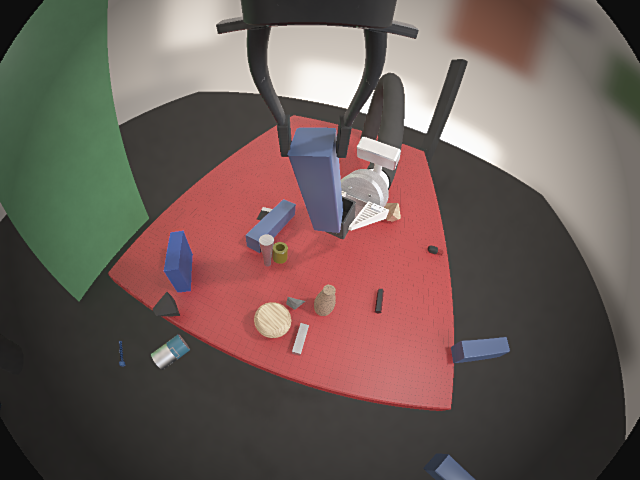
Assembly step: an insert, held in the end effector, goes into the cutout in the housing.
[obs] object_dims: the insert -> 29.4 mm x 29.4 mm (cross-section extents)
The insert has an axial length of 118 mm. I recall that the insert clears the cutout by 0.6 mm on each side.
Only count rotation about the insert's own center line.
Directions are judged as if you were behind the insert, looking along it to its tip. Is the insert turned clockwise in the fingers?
yes
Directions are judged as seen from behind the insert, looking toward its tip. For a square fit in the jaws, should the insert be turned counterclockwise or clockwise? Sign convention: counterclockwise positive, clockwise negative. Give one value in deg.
10
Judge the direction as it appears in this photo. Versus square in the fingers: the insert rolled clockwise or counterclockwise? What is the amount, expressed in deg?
10° clockwise
